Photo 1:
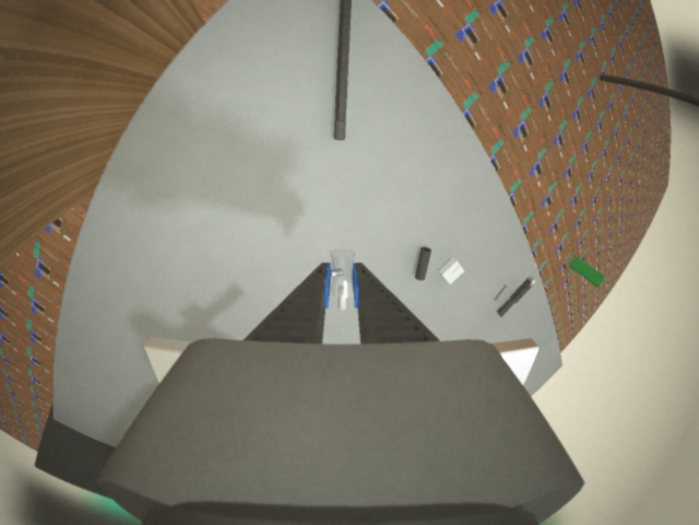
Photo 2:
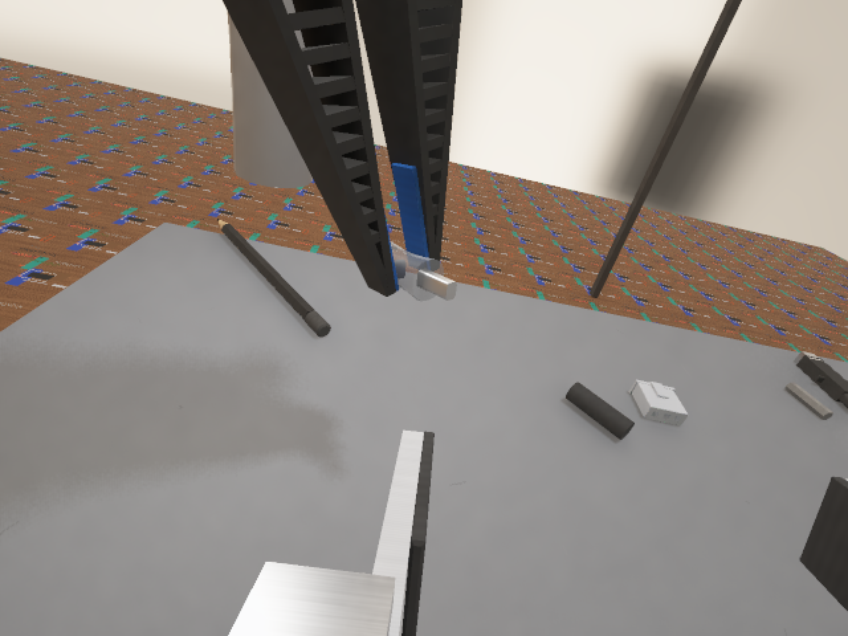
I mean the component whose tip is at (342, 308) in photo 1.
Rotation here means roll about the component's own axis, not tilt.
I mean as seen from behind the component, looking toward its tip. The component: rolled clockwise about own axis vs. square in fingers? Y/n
No
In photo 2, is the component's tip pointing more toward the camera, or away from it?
Toward
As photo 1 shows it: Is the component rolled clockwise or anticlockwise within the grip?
Anticlockwise
